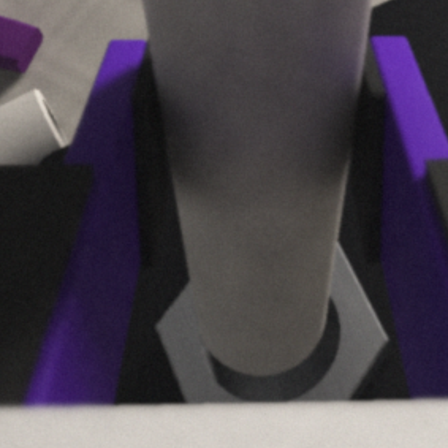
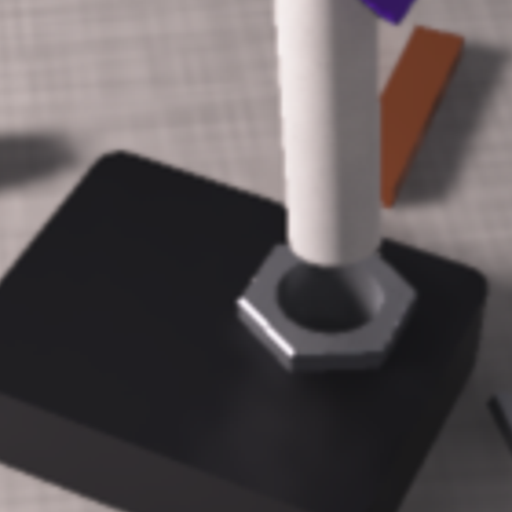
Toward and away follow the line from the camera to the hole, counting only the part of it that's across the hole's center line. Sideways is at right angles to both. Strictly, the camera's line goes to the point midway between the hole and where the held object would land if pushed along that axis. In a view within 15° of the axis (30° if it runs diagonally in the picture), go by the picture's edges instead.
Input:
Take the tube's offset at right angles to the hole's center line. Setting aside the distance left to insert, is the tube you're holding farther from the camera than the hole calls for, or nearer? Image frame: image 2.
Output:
Farther
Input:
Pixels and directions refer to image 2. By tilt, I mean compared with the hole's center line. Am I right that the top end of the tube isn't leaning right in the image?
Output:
Yes
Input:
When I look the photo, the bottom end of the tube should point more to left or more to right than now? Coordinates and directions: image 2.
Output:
left
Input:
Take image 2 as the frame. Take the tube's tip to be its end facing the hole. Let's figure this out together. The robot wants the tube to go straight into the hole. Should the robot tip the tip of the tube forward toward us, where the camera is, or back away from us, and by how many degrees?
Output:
Back away from us, 6 degrees.
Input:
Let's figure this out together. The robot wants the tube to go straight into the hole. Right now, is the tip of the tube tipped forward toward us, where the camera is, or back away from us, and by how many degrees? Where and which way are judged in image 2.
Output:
Forward toward us, 6 degrees.
